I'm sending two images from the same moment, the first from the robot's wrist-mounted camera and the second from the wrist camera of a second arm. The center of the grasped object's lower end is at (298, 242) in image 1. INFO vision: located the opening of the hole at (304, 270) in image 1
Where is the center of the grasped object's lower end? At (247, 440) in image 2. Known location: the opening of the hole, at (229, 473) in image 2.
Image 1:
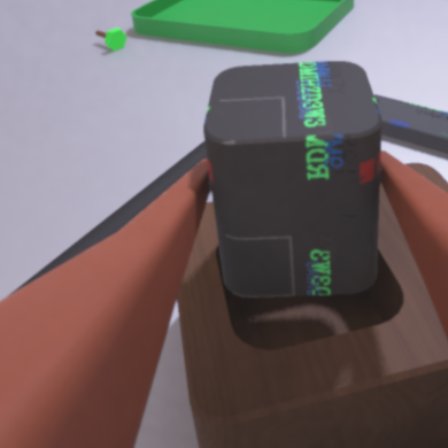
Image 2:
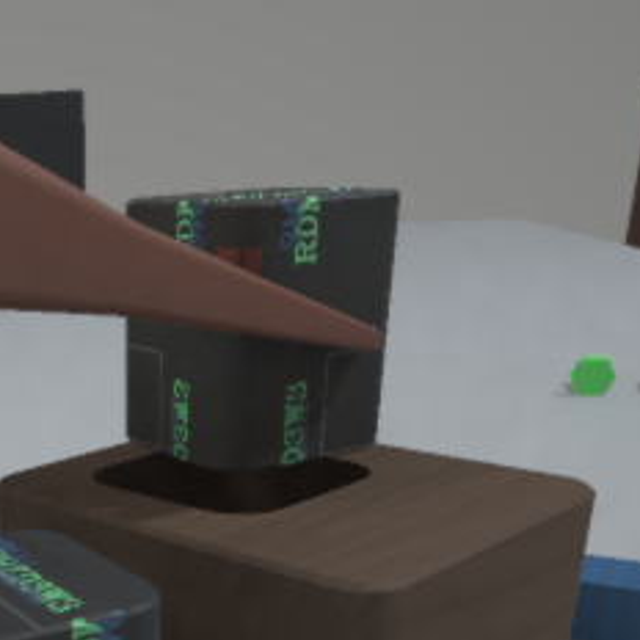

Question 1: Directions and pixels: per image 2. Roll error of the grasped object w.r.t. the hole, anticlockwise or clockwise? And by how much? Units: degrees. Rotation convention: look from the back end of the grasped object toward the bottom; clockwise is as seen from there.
14° clockwise
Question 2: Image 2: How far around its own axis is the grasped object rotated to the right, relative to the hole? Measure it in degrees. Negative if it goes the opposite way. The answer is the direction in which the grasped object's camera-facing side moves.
-14
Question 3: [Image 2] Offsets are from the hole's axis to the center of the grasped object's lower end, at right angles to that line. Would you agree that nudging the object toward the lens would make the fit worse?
No
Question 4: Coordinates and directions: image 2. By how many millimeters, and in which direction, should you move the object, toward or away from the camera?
4.3 mm toward the camera
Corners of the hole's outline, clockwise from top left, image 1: (210, 234), (352, 205), (418, 315), (238, 359)
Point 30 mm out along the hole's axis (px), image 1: (300, 185)
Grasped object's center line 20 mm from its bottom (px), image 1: (295, 186)
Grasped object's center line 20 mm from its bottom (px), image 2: (251, 344)
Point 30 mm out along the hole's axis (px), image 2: (235, 326)
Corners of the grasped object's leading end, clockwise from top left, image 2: (116, 436), (263, 411), (388, 445), (227, 476)
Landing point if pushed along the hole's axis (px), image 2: (245, 467)
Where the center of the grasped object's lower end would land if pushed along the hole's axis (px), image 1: (298, 257)
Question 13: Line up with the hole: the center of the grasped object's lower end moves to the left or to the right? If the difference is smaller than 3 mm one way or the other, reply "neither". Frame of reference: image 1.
neither
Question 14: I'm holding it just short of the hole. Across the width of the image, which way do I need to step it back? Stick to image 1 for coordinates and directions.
To the right.
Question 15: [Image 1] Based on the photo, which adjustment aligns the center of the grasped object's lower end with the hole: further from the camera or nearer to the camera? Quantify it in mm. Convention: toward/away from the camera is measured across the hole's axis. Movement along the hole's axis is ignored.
5.3 mm nearer
